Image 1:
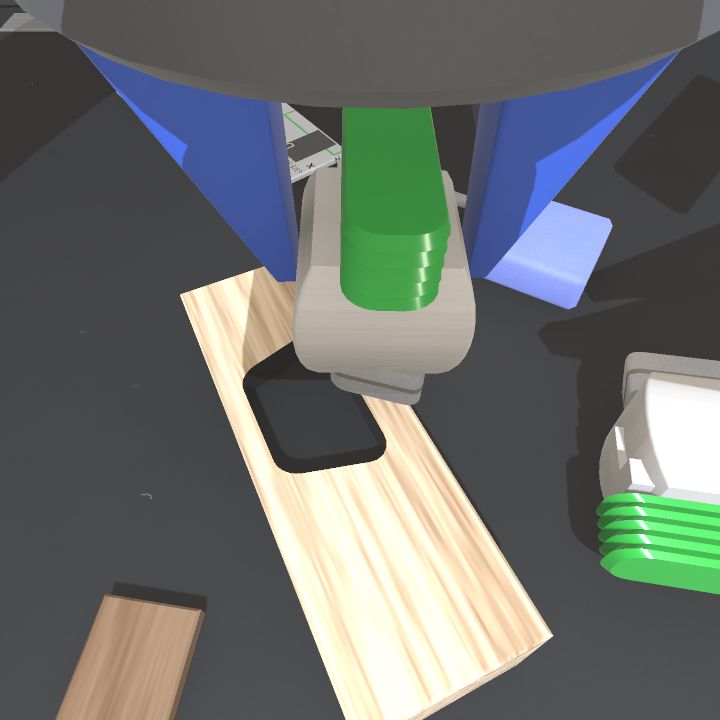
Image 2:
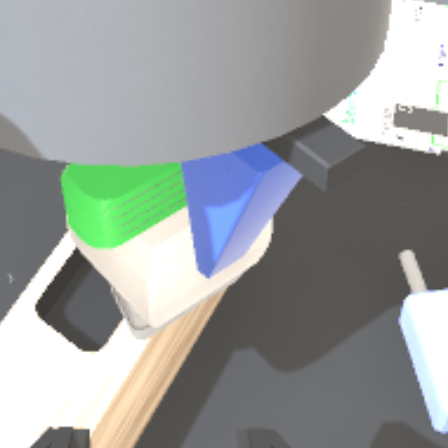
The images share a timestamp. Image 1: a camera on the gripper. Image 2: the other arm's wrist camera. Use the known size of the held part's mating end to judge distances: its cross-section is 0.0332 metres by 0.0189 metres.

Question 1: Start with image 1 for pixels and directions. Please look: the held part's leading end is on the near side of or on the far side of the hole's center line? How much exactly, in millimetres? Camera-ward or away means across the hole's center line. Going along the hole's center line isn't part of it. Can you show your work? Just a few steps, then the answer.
Image 1: tip at (373, 346), hole at (307, 403)
Image 2: tip at (169, 286), hole at (95, 286)
Let g be the gap along the axis, d the offset away from image 1's camera, and s the offset to the right in image 1
s ≈ 15.4 mm
In image 1 it looks 10.1 mm out along the axis: 0.54 g + 0.84 d - 0.1 s = 10.1
In image 2 it looks 17.9 mm across the axis (right is positive): 0.87 d + 0.49 s = 17.9
Solving: g = 3.0 mm, d = 11.9 mm
Final answer: 11.9 mm to the far side

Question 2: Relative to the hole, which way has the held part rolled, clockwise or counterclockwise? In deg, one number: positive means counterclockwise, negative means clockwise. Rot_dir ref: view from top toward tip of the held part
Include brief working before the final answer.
Across its tip, its midline runs from (333, 346) to (412, 347)
Matched to the hole, that would run from (336, 359) to (407, 334)
So it's rolled about 25° clockwise
Final answer: -25

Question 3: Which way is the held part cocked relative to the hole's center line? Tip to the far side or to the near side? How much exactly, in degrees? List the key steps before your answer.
Tip at (373, 346)
50 mm back along its center line: (391, 147)
If it were straight, that would be at (373, 152)
The difference has a component of 4.1 px to the far side
At about 3.76 px/mm, that's 4.1 / 3.76 = 1.1 mm
Its top leans asin(1.1 / 50) = 1° that way, so its tip points to the near side
Final answer: 1° to the near side

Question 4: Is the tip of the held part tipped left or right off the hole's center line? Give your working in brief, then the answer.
Tip at (373, 346)
50 mm back along its center line: (391, 147)
If it were straight, that would be at (373, 152)
The difference has a component of 18.2 px right
At about 6.33 px/mm, that's 18.2 / 6.33 = 2.9 mm
Its top leans asin(2.9 / 50) = 3° that way, so its tip points left
Final answer: left

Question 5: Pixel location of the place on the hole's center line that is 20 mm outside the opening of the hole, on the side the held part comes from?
(298, 347)

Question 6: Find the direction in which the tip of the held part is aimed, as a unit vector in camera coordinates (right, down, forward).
[-0.04, 0.62, 0.79]

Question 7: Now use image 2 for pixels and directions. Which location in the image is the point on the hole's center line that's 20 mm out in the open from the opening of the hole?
(83, 234)

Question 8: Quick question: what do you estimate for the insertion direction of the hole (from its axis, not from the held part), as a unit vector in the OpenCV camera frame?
[0.06, 0.49, 0.87]

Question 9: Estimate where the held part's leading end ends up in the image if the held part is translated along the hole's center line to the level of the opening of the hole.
(170, 293)

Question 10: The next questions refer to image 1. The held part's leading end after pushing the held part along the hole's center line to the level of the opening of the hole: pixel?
(373, 354)

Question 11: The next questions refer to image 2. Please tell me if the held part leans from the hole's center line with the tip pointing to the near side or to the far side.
far side

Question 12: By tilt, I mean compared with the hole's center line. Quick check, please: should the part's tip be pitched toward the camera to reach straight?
Yes
